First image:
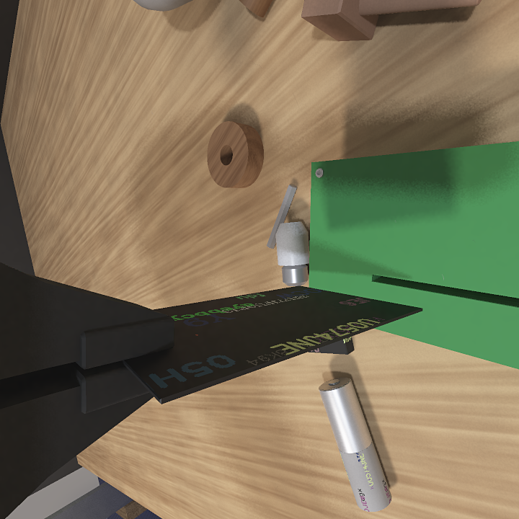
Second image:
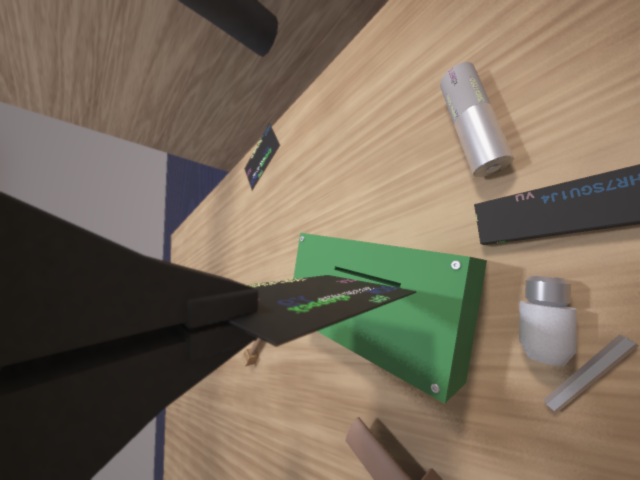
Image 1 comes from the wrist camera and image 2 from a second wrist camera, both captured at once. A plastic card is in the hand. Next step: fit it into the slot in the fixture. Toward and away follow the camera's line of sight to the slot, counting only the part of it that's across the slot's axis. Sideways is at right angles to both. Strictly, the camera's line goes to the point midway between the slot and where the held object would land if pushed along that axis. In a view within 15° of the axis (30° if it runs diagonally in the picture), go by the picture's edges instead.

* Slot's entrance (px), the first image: (439, 289)
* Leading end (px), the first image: (350, 296)
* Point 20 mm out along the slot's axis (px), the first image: (422, 301)
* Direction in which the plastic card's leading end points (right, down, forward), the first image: [0.77, -0.06, 0.63]
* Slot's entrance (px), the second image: (363, 275)
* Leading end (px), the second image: (366, 282)
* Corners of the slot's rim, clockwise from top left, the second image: (334, 266), (400, 283), (400, 288), (334, 270)
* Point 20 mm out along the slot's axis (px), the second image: (344, 275)
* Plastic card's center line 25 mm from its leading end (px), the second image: (340, 287)
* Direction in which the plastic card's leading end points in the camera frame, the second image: [0.63, 0.02, 0.78]
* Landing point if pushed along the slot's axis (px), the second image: (393, 282)
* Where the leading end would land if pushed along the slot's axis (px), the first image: (382, 282)
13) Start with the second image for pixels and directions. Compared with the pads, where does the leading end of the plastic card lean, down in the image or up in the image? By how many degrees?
3° down
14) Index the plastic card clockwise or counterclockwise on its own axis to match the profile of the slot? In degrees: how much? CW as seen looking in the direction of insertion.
4° clockwise
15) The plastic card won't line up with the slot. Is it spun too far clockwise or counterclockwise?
It's spun 4° too far counterclockwise.
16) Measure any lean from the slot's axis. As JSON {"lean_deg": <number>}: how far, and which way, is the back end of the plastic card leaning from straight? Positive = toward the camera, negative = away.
{"lean_deg": 6}
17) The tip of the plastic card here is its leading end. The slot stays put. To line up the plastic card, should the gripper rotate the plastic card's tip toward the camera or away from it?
Rotate the tip 6° toward the camera.
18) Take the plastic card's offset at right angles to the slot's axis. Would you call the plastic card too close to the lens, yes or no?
Yes
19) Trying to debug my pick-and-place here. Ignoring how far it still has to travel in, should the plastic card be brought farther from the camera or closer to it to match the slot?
Farther
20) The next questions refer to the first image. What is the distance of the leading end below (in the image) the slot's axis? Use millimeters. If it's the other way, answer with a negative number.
-13.3
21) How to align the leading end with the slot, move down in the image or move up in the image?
Down
